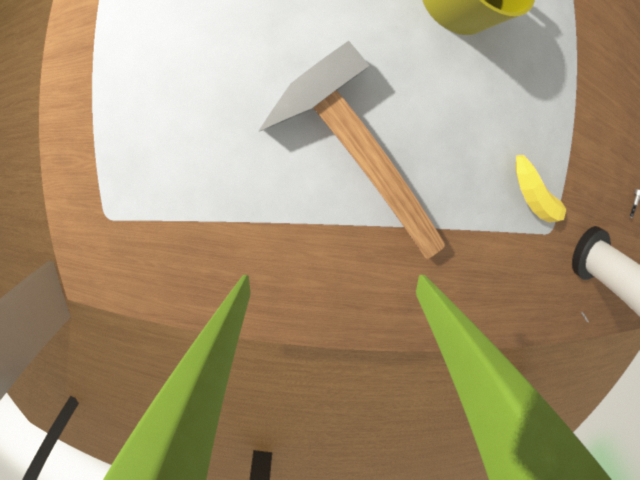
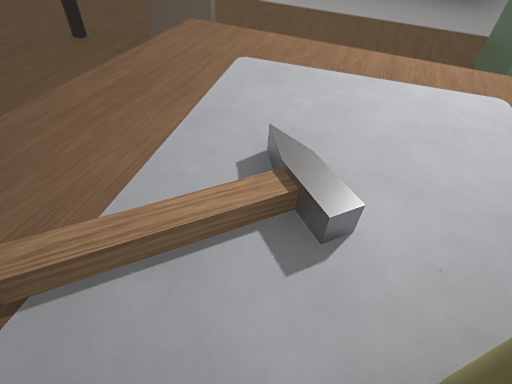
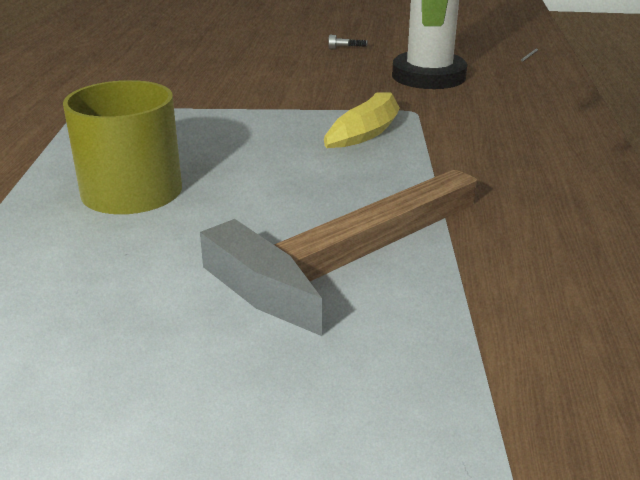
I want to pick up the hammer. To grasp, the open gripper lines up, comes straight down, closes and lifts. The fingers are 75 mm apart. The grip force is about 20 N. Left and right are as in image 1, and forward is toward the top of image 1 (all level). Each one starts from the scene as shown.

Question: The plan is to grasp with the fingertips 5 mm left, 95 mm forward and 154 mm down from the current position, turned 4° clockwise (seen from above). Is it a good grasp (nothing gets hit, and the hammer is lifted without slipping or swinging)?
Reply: No.

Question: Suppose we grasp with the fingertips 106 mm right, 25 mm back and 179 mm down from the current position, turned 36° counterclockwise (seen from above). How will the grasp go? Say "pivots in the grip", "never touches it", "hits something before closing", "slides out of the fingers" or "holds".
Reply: pivots in the grip

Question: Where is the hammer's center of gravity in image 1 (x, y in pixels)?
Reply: (325, 94)
